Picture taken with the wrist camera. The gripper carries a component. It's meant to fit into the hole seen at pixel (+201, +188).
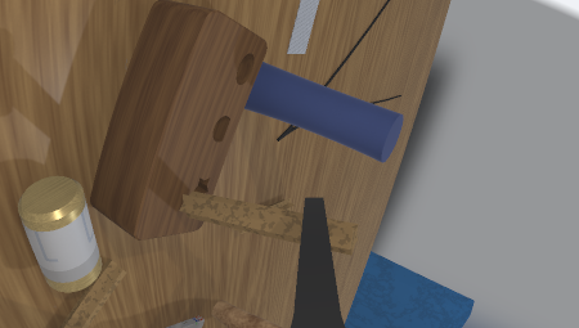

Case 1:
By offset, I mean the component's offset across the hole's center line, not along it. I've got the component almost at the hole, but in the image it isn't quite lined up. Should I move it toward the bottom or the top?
top
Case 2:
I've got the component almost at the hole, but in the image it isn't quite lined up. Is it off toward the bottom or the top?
bottom
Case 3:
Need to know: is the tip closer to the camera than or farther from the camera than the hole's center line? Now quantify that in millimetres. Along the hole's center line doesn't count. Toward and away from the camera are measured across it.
7 mm closer
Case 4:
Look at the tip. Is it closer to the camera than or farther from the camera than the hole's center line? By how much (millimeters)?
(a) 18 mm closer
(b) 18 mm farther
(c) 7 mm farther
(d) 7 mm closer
d
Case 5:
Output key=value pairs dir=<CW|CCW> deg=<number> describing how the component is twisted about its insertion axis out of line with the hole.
dir=CCW deg=9
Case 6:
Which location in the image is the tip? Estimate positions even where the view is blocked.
(187, 203)
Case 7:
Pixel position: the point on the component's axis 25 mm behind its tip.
(239, 215)
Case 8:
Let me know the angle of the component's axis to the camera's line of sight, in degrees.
53
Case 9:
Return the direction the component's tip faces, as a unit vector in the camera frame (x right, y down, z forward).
[-0.94, -0.17, 0.29]
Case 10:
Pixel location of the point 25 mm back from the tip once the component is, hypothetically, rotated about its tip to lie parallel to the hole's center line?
(235, 230)
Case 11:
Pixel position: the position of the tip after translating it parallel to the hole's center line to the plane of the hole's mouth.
(183, 201)
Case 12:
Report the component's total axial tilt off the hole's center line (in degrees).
14
